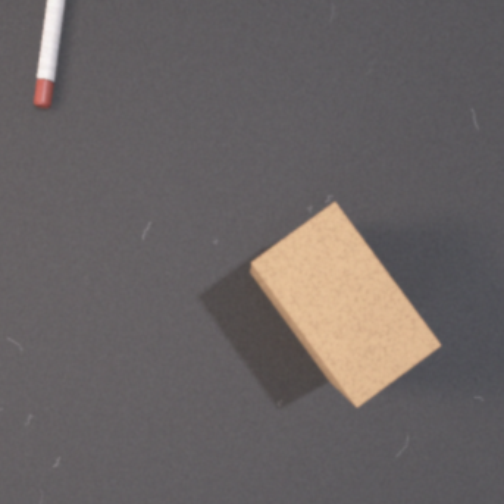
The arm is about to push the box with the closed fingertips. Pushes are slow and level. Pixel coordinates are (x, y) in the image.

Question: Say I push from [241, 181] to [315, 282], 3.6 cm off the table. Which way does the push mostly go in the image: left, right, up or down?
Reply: down

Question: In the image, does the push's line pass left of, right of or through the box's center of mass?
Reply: Through it

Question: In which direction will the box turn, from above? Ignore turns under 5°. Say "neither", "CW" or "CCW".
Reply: neither
